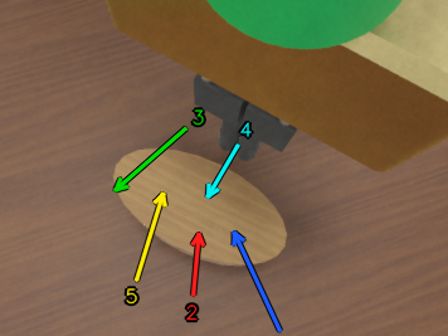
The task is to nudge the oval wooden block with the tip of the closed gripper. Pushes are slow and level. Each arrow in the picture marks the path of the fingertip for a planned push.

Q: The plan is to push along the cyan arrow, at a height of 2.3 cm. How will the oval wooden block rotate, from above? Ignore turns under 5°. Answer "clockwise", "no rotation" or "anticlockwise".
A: no rotation
